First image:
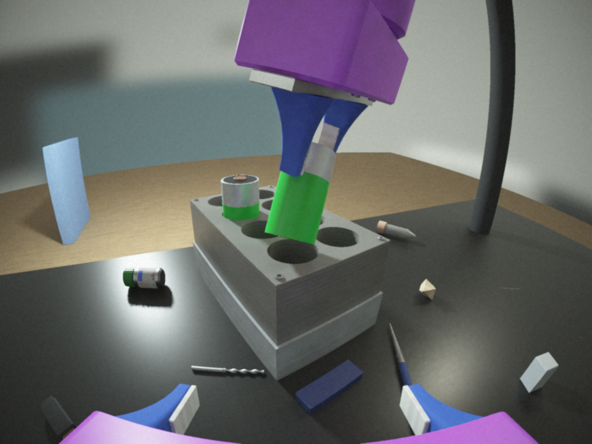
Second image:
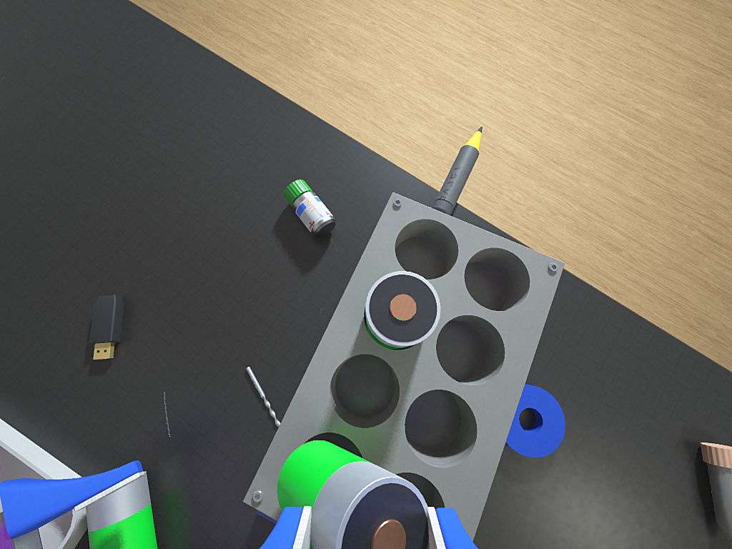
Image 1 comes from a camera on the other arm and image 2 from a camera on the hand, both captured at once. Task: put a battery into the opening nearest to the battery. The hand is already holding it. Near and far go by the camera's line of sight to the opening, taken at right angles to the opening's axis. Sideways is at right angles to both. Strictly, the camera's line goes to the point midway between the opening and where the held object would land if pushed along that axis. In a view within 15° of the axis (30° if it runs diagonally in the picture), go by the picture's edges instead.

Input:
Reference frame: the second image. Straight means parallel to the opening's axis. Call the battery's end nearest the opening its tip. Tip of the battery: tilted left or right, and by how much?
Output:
Left by 26°
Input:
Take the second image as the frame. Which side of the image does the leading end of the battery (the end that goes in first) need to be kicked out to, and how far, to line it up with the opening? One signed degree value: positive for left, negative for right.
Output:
-26°
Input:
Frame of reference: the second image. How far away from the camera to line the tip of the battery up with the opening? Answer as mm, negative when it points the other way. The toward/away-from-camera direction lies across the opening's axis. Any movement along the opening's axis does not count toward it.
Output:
-2.0
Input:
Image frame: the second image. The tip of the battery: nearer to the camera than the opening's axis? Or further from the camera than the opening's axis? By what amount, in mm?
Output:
Further, 2.0 mm
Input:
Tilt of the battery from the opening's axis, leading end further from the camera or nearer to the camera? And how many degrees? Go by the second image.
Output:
Further, 13°
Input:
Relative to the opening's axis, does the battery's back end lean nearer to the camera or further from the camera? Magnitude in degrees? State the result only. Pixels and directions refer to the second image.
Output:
Nearer, 13°
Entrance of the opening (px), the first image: x=293, y=250
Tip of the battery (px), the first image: x=289, y=238
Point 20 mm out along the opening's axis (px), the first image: x=293, y=223
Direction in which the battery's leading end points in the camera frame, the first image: [-0.25, 0.97, -0.06]
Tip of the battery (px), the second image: x=313, y=481
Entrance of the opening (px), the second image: x=328, y=472
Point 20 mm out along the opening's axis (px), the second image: x=322, y=489
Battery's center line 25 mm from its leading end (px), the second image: x=337, y=500
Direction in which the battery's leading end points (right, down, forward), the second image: [-0.48, 0.24, 0.85]
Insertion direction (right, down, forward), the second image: [0.01, 0.25, 0.97]
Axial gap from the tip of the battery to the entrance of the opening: 10.8 mm
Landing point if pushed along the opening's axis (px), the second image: x=317, y=472
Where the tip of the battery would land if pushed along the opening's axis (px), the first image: x=289, y=253
